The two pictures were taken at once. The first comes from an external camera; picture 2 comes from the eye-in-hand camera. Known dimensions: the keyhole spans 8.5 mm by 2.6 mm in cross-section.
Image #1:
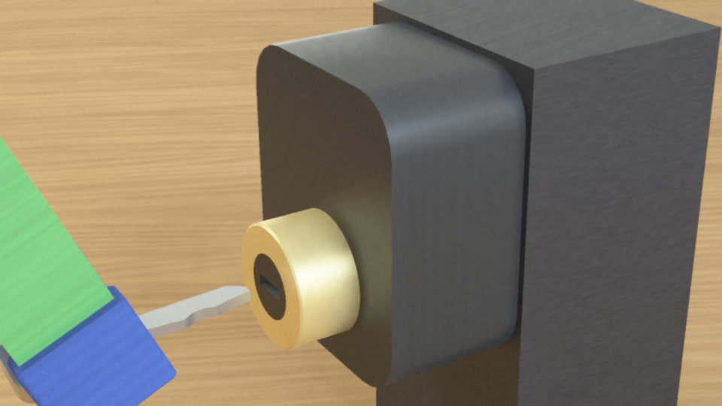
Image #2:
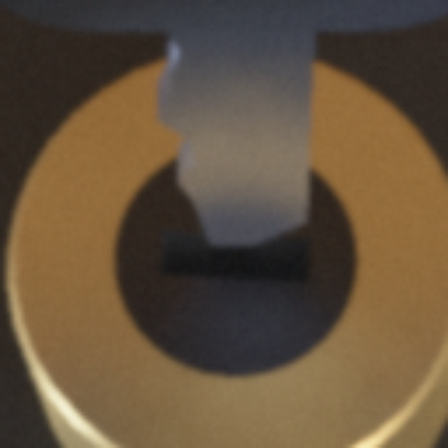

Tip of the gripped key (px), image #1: (248, 293)
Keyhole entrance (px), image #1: (269, 286)
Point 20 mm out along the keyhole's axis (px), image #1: (177, 313)
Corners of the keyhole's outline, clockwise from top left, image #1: (259, 272), (279, 289), (279, 301), (260, 284)
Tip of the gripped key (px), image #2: (232, 226)
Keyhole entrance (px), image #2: (235, 256)
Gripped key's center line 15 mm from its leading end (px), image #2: (231, 102)
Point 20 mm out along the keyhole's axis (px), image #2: (216, 121)
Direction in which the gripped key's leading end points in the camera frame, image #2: [0.06, 0.58, 0.81]
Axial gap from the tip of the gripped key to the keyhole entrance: 4.8 mm
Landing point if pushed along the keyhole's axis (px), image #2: (236, 255)
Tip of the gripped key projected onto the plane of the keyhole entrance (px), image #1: (269, 286)
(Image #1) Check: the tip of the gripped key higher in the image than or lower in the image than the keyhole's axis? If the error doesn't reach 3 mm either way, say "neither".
neither
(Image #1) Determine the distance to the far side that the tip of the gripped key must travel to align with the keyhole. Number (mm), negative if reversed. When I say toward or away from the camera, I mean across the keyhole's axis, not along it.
-0.1
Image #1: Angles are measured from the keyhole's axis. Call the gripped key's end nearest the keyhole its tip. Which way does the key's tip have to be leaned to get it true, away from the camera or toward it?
Away
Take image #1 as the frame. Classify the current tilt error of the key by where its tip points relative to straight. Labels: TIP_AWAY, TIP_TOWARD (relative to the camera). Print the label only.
TIP_TOWARD
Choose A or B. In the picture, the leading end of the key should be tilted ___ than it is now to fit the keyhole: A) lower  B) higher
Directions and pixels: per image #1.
A
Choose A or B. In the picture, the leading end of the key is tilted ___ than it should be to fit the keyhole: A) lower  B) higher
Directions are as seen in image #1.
B
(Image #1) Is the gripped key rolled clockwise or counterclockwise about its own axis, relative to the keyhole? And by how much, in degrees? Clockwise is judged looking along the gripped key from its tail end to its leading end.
Counterclockwise, 4°
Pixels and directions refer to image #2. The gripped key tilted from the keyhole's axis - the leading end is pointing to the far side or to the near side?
Near side
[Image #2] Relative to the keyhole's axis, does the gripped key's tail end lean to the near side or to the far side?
Far side
